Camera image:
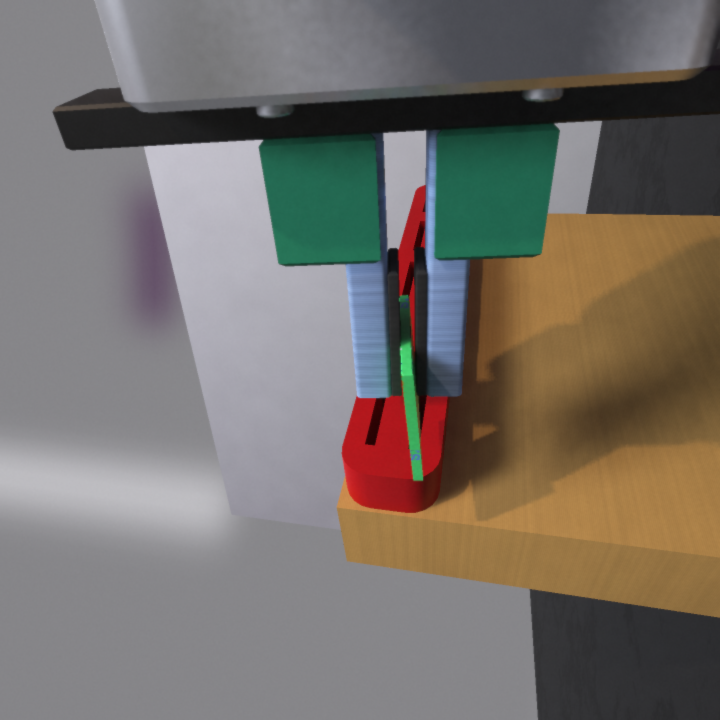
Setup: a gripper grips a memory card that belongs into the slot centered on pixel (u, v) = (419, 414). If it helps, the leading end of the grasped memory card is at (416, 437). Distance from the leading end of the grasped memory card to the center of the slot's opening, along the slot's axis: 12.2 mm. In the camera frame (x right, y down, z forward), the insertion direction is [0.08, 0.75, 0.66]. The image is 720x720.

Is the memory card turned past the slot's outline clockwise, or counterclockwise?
counterclockwise
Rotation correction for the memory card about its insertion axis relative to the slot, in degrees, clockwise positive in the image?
+9
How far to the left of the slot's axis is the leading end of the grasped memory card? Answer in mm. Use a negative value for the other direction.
0.8
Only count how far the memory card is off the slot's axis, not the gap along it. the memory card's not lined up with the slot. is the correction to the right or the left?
to the right
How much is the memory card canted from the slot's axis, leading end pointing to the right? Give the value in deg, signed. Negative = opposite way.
3
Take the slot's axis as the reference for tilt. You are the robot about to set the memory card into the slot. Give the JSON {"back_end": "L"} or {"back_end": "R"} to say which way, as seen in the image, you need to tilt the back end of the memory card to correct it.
{"back_end": "R"}
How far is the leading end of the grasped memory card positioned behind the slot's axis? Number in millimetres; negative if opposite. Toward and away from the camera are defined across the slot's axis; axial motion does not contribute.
-18.6
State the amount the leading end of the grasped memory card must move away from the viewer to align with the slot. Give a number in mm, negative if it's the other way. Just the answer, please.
18.6
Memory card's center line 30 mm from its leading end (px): (406, 339)
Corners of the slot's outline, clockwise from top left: (419, 382), (428, 383), (418, 450), (408, 448)
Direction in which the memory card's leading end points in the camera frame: [0.13, 0.73, 0.67]
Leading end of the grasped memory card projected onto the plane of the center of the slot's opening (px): (416, 469)
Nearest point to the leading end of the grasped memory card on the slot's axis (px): (418, 382)
